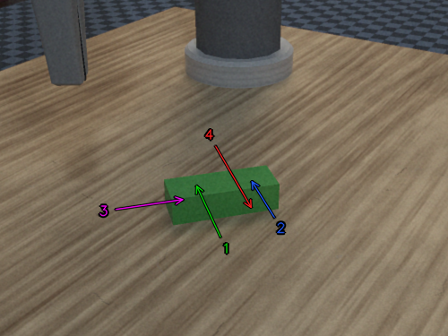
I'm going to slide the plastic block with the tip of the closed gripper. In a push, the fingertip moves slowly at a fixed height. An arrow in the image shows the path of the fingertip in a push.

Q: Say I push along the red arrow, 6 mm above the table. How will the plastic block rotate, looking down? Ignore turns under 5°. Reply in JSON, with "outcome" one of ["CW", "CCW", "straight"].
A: {"outcome": "CW"}
